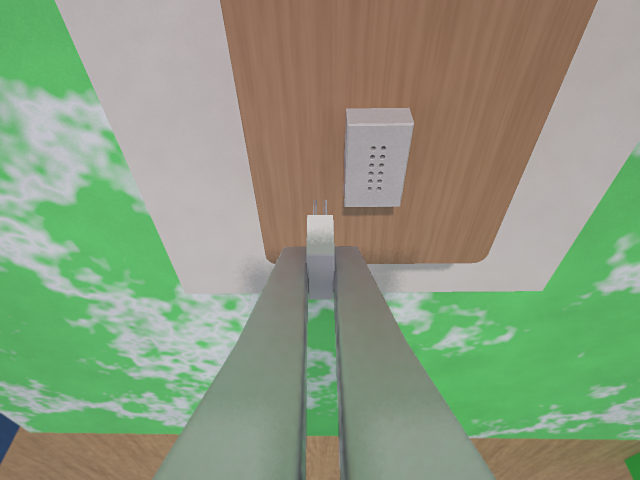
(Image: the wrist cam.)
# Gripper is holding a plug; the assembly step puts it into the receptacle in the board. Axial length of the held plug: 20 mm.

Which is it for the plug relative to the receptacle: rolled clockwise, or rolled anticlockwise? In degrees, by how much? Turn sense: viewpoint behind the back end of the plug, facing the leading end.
clockwise, 1 degree
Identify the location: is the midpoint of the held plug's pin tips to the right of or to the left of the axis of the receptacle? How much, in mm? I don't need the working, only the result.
left, 15.5 mm
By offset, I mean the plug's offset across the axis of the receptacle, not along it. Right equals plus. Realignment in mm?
15.5 mm
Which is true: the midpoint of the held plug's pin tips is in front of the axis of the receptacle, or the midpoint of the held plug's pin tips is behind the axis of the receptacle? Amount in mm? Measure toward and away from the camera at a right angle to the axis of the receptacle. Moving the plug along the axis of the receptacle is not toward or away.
behind, 8.2 mm
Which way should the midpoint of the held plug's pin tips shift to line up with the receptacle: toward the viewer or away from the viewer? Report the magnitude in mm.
toward, 8.2 mm
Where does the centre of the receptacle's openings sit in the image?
(376, 169)
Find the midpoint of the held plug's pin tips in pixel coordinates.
(320, 219)
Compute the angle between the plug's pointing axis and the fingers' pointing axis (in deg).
0 degrees
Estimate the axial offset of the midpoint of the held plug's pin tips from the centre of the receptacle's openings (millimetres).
8.7 mm
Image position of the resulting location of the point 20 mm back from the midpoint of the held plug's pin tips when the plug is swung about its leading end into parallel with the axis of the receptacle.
(319, 278)
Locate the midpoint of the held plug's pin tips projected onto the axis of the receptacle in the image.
(379, 190)
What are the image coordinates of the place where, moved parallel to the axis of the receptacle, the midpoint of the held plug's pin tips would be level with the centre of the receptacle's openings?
(320, 198)
